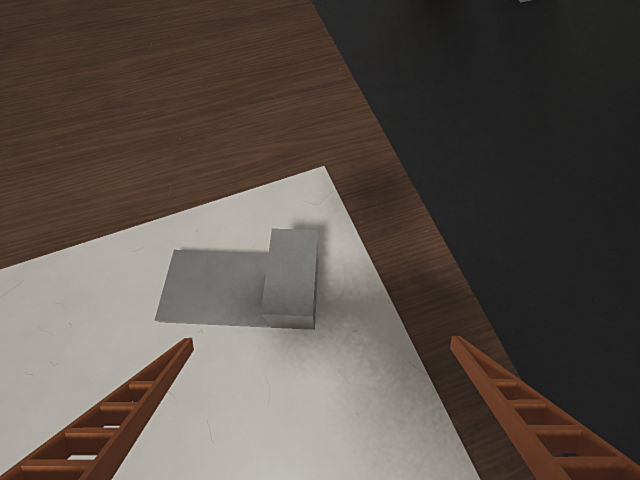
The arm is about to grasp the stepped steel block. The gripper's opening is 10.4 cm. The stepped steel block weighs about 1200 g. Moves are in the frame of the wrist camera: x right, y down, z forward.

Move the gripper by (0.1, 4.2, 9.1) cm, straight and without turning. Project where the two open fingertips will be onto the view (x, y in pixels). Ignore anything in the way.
(249, 357) and (395, 356)

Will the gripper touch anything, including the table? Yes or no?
No
